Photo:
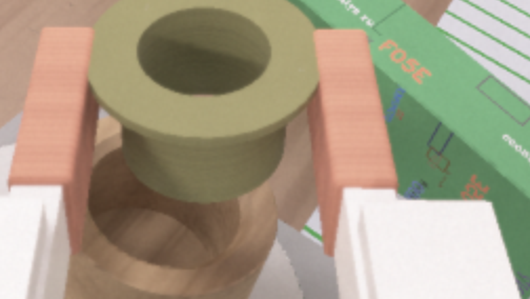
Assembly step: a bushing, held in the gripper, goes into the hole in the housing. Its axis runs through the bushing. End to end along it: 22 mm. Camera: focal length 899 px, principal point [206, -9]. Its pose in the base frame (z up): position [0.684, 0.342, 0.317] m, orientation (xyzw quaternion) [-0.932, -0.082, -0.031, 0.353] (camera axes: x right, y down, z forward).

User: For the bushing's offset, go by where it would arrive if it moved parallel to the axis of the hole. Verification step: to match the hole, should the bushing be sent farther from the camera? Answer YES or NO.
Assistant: NO

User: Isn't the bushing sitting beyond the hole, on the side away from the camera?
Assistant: Yes

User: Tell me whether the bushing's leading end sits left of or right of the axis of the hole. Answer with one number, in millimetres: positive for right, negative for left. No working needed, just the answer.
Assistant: 3.0

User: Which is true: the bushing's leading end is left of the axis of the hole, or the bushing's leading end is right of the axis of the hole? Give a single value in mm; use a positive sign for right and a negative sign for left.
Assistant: 3.0

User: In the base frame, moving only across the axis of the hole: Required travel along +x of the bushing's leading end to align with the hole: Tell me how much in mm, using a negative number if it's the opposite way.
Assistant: -3.2

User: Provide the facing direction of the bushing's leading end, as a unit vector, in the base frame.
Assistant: [0.13, -0.18, -0.97]

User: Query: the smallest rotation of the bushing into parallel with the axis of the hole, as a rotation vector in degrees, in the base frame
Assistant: [-3, 14, -3]

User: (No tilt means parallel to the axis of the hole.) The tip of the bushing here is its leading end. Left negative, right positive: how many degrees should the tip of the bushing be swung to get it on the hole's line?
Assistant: -13°

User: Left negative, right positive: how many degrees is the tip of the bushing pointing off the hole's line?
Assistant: 13°

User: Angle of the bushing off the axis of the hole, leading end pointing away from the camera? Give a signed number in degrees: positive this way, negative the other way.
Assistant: 5
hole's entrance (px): [166, 193]
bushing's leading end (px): [203, 138]
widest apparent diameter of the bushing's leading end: 163 px
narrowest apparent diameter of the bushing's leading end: 120 px
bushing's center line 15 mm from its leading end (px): [203, 77]
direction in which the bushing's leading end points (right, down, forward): [-0.01, 0.79, 0.61]
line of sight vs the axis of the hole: 43 degrees
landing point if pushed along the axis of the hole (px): [183, 192]
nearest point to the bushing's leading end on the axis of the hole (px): [185, 138]
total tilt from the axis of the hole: 14 degrees
